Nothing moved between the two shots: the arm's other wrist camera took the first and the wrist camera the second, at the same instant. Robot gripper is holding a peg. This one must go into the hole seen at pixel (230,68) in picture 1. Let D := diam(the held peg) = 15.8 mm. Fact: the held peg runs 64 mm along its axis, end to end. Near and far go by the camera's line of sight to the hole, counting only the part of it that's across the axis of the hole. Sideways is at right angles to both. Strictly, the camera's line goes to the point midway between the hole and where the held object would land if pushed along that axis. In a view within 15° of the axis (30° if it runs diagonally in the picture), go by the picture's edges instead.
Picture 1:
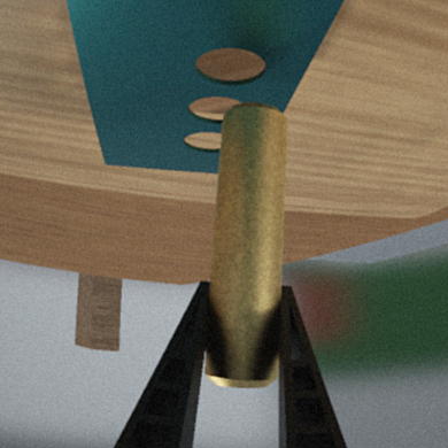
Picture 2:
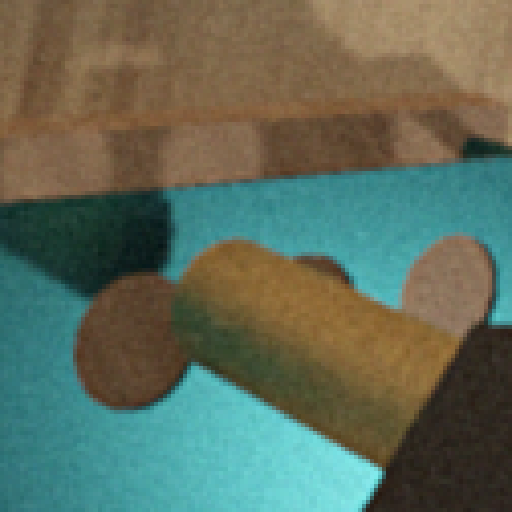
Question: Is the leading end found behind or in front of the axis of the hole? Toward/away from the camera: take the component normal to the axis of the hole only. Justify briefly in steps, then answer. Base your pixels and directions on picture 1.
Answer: Picture 1: leading end at (255, 112), hole at (230, 68)
Picture 2: leading end at (217, 298), hole at (137, 344)
Let g be the gap along the axis, d the offset away from picture 1's camera, and s the offset to the right in picture 1
s ≈ 6.3 mm
In picture 1 it looks 10.7 mm out along the axis: 0.85 g + 0.52 d - 0.02 s = 10.7
In picture 2 it looks -9.2 mm across the axis (down is positive): -0.68 d - 0.74 s = -9.2
Solving: g = 8.7 mm, d = 6.7 mm
Answer: Behind
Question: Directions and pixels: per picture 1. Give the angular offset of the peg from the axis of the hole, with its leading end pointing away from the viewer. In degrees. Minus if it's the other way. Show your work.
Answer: If it were straight, the peg would be seen about 64° from end-on
It's seen about 66° from end-on
Its rear end leans 66 - 64 = 2° away from the viewer, so its leading end points toward the viewer
Answer: -2
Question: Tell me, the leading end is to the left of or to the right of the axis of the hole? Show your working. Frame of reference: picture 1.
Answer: Leading end at (255, 112), hole at (230, 68)
Gap along the axis ≈ 8.5 mm
Pushed straight in, it lands at (255, 82)
Its miss has a component of 25.4 px to the right
Scale that way ≈ 4.03 px/mm
Offset = 25.4 / 4.03 = 6.3 mm
Answer: Right
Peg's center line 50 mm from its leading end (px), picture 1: (243, 321)
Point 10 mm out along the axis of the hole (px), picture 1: (229, 104)
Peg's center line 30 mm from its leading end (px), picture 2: (383, 386)
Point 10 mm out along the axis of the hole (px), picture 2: (180, 369)
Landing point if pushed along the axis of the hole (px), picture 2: (179, 279)
